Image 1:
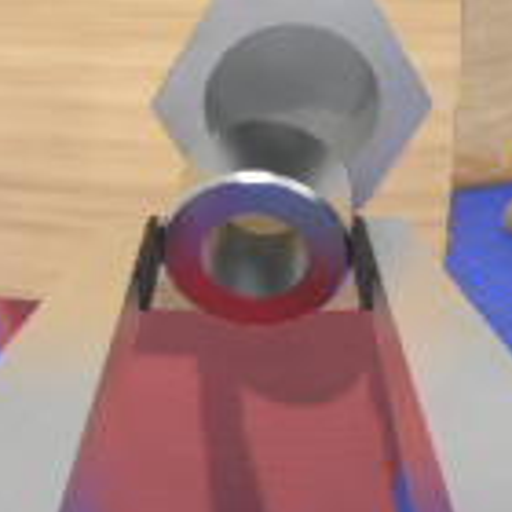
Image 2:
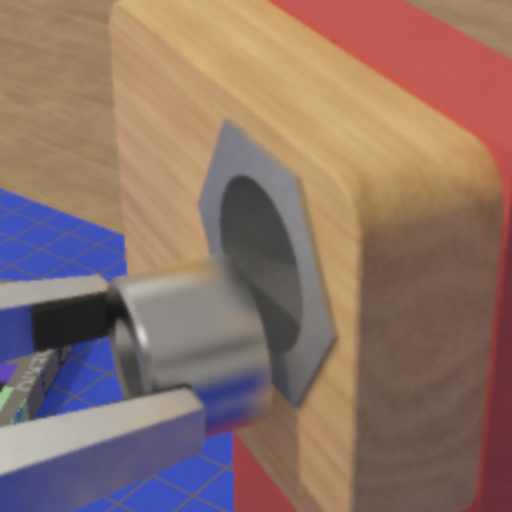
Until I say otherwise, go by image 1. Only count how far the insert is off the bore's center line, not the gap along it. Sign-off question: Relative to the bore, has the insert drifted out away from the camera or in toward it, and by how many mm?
Out away from the camera, 18 mm
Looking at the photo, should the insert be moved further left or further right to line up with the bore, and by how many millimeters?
Further right, 6 mm
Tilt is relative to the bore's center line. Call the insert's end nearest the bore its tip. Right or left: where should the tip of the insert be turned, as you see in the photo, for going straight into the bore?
left
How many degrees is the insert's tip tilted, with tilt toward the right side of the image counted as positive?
5°
